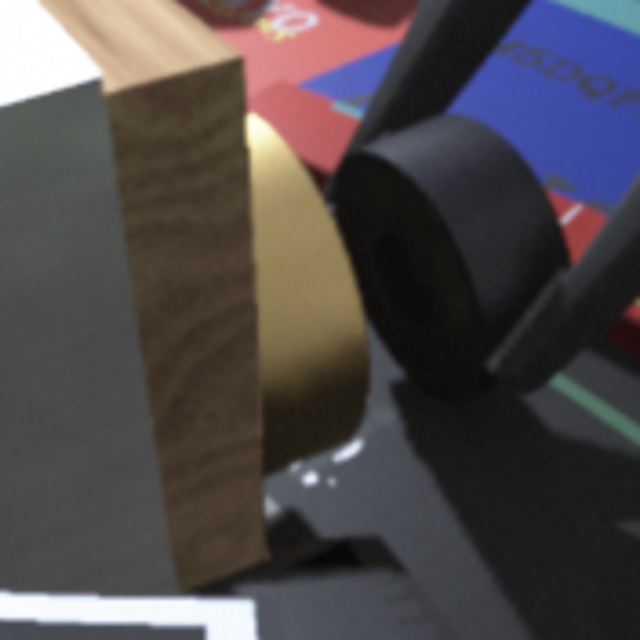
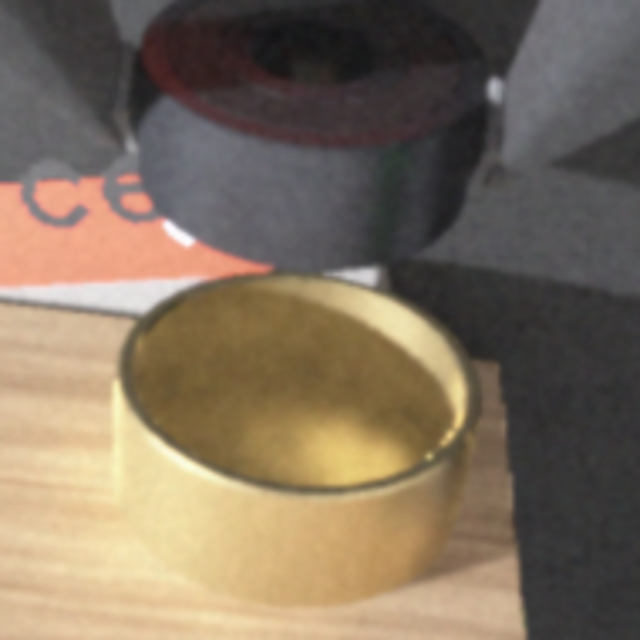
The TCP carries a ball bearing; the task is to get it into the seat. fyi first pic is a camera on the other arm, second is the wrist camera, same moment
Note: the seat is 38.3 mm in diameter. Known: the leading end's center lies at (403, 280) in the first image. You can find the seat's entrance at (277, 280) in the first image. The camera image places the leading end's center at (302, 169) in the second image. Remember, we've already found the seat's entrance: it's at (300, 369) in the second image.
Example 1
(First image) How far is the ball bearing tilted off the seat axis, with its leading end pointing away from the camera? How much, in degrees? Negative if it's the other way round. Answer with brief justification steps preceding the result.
Leading end at (403, 280)
10 mm back along its center line: (460, 252)
If it were straight, that would be at (460, 257)
The difference has a component of 2.2 px toward the camera
At about 3.68 px/mm, that's 2.2 / 3.68 = 0.6 mm
Its back end leans asin(0.6 / 10) = 3° that way, so its leading end points away from the camera
Answer: 3

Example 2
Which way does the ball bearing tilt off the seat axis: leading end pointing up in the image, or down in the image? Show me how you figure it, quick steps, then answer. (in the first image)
Leading end at (403, 280)
10 mm back along its center line: (460, 252)
If it were straight, that would be at (460, 257)
The difference has a component of 4.9 px up in the image
At about 7.05 px/mm, that's 4.9 / 7.05 = 0.7 mm
Its back end leans asin(0.7 / 10) = 4° that way, so its leading end points down in the image
Answer: down

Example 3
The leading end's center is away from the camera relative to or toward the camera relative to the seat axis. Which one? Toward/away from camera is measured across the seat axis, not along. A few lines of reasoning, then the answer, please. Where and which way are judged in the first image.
The first image: leading end at (403, 280), seat at (277, 280)
The second image: leading end at (302, 169), seat at (300, 369)
Let g be the gap along the axis, d the offset away from the first image's camera, and s the offset downward in the first image
s ≈ 5.6 mm
In the first image it looks 16.5 mm out along the axis: 0.93 g - 0.36 d + 0.01 s = 16.5
In the second image it looks 22.8 mm out along the axis: 0.79 g + 0.42 d + 0.44 s = 22.8
Solving: g = 21.1 mm, d = 8.8 mm
Answer: away
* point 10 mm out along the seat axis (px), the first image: (346, 255)
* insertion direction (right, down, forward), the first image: [-0.91, 0.31, -0.29]
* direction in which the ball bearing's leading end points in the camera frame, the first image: [-0.89, 0.38, -0.23]
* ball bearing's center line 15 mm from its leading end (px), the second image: (314, 55)
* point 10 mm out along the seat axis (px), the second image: (308, 299)
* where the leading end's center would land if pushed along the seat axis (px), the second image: (286, 317)
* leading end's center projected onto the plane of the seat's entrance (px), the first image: (270, 331)

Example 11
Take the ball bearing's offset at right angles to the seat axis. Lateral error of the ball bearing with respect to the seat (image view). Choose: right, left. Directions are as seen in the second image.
Left
